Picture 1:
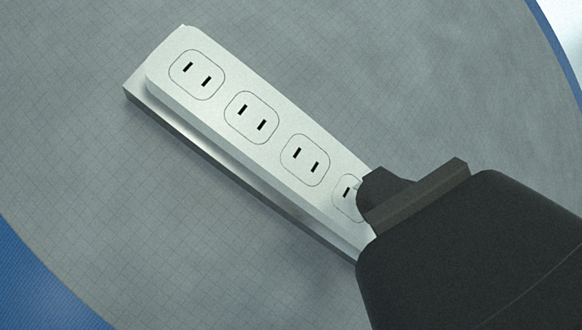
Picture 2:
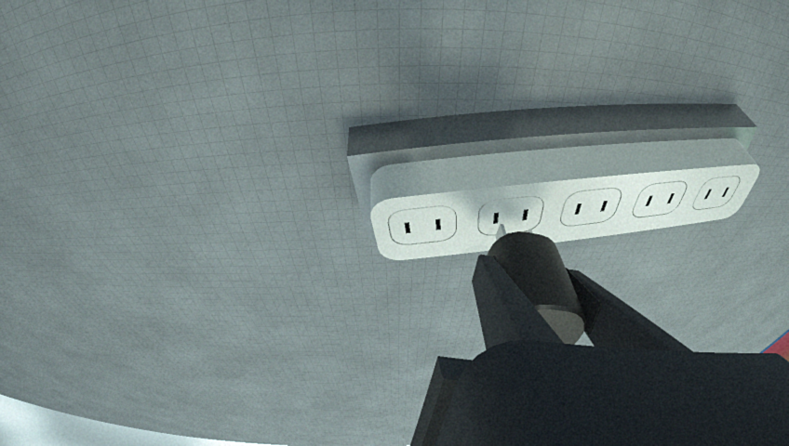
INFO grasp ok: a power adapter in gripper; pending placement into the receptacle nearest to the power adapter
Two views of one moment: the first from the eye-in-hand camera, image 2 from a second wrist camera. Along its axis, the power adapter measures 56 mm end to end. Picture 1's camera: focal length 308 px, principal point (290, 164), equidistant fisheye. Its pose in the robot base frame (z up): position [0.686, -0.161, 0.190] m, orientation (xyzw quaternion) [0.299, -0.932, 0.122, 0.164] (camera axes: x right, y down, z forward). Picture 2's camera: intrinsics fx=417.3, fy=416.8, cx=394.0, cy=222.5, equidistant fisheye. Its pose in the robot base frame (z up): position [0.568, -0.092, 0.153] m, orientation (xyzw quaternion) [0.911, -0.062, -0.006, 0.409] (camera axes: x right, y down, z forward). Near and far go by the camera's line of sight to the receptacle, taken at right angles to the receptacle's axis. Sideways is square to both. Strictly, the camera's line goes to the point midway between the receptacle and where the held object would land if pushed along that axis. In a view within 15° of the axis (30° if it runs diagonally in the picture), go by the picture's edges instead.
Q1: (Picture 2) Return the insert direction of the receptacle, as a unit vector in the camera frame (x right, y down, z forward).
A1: [-0.04, -0.75, 0.67]
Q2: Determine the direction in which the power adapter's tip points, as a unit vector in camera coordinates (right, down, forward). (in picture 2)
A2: [0.04, -0.56, 0.83]
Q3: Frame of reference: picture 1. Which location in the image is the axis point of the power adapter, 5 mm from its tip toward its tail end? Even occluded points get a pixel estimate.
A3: (366, 195)
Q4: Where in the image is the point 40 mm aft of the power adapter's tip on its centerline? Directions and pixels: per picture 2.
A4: (534, 300)
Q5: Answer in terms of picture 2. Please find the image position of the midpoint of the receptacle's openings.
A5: (510, 216)
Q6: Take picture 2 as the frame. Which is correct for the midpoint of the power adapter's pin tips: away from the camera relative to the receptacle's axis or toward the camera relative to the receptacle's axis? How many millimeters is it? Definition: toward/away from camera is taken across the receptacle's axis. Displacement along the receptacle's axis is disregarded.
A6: Away, 3.0 mm
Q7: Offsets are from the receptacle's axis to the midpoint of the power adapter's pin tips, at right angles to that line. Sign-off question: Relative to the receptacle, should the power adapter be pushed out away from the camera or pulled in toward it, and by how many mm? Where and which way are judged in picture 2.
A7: In toward the camera, 3.0 mm
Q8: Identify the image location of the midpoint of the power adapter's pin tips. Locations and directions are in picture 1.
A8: (362, 193)
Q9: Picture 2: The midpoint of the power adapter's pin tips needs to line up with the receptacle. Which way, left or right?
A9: Right
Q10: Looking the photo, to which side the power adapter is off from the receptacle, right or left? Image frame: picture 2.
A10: Left
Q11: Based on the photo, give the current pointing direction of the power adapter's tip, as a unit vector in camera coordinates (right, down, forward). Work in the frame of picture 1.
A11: [-0.27, -0.11, 0.96]
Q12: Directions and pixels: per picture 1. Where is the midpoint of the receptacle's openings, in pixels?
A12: (354, 198)
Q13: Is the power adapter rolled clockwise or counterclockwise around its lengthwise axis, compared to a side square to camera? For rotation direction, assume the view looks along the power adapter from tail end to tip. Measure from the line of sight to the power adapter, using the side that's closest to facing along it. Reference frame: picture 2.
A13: Clockwise
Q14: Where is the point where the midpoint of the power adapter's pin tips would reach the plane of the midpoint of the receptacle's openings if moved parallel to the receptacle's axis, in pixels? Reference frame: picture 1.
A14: (356, 194)
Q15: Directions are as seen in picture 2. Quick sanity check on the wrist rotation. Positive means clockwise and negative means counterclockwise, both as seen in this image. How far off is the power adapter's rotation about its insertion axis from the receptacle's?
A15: 17°
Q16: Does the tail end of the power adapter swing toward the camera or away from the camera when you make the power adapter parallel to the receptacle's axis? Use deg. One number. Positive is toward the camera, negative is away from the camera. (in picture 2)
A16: -15
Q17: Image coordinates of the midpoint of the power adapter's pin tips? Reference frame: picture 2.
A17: (513, 232)
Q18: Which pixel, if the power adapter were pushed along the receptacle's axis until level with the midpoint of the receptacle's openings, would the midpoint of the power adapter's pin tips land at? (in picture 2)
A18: (510, 221)
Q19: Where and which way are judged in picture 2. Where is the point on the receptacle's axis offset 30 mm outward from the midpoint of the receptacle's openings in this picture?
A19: (527, 275)
